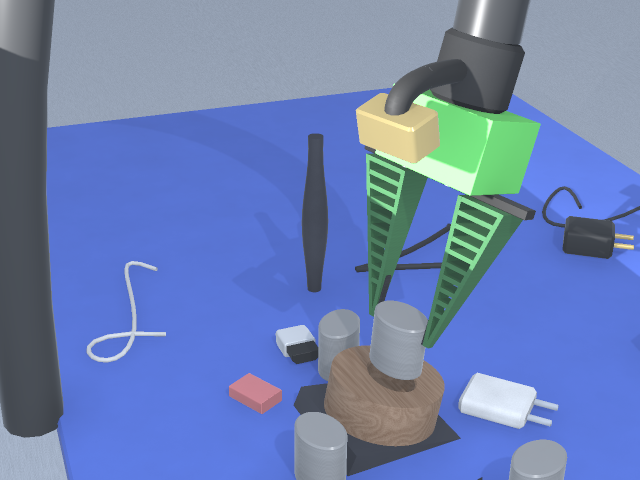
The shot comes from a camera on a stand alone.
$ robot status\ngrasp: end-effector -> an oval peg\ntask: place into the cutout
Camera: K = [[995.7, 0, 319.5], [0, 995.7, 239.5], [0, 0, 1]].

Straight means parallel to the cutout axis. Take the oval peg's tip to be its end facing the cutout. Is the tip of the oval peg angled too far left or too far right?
Too far right
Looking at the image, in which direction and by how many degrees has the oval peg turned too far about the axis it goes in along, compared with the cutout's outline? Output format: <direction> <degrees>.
counterclockwise 17
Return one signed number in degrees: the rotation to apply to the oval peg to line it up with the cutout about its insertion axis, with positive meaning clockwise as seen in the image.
17
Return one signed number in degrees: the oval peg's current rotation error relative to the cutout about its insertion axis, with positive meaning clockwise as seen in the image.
-17
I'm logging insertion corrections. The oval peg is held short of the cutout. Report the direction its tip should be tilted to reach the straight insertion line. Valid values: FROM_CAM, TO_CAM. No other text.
TO_CAM
